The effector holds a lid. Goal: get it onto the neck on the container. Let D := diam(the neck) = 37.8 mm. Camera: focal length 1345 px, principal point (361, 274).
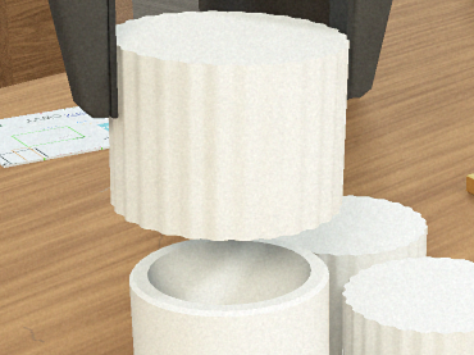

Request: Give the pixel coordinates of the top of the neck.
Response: (229, 270)
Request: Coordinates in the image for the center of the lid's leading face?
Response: (227, 199)
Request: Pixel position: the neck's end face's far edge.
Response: (228, 235)
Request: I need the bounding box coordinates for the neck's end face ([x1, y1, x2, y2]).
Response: [134, 235, 324, 311]
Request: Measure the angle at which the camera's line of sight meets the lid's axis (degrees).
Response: 70
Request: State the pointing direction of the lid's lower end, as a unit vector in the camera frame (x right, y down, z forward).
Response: [-0.05, 0.92, 0.38]
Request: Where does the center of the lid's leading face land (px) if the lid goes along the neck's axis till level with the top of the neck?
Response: (229, 270)
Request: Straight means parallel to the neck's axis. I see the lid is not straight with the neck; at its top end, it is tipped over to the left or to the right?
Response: It is tipped to the right.
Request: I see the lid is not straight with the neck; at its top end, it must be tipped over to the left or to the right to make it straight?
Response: It must be tipped to the left.
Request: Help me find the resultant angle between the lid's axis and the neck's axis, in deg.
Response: 2
